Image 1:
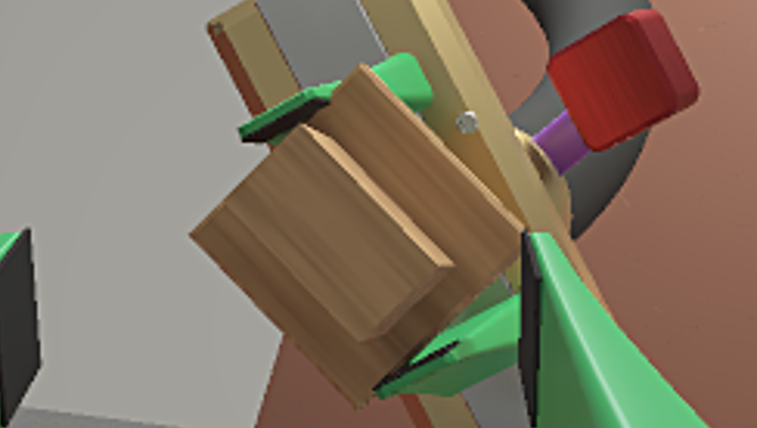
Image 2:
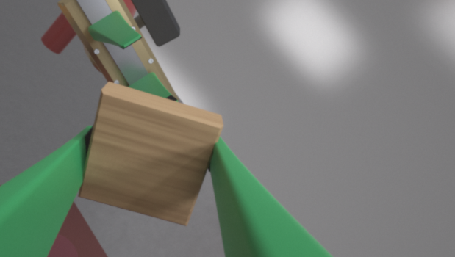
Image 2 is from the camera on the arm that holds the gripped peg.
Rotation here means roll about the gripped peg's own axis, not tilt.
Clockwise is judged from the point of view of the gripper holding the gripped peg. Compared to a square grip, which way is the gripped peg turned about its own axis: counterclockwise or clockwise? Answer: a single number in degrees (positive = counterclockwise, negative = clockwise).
-16

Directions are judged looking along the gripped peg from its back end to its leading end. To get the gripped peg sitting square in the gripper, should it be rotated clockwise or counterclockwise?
counterclockwise
